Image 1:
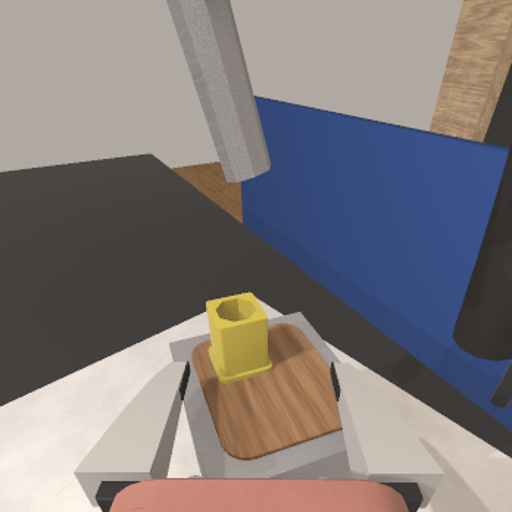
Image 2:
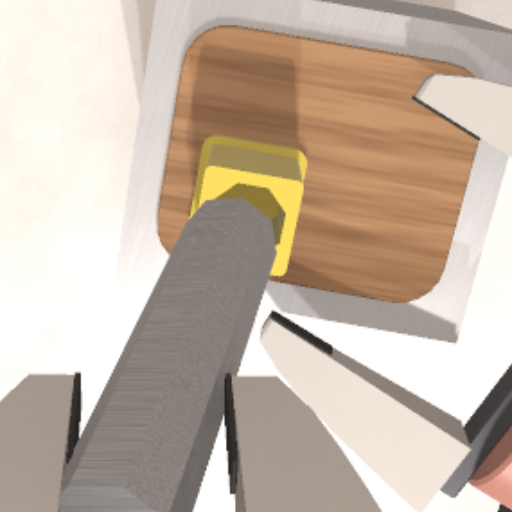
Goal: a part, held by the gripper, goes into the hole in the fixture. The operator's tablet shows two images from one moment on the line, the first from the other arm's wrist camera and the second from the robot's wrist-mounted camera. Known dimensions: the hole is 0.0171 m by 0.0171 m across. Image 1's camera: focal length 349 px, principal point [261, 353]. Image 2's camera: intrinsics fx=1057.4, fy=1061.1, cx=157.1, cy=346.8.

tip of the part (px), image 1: [249, 173]
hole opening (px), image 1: [236, 309]
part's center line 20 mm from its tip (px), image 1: [230, 108]
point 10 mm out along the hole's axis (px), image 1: [234, 290]
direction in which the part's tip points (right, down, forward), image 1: [0.28, 0.73, 0.62]
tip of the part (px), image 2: [230, 239]
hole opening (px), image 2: [246, 221]
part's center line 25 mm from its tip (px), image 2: [201, 311]
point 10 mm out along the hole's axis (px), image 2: [245, 233]
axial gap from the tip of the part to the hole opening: 53.6 mm
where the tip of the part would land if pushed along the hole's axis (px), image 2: [235, 177]
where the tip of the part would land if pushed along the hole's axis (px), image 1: [253, 300]

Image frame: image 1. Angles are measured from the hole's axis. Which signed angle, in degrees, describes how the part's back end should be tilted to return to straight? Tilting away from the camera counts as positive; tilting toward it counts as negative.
-2.8°

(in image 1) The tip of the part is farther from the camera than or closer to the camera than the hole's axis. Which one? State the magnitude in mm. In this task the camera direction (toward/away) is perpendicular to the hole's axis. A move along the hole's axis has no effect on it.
6.8 mm farther

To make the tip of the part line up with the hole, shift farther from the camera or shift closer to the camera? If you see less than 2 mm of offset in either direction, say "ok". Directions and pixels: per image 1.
closer

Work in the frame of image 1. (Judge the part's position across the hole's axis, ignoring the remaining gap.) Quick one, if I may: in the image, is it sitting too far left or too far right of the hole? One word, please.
right

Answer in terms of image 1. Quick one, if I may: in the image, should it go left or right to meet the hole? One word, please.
left

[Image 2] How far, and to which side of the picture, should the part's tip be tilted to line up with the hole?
9.3° to the left

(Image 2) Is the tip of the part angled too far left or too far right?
Too far right
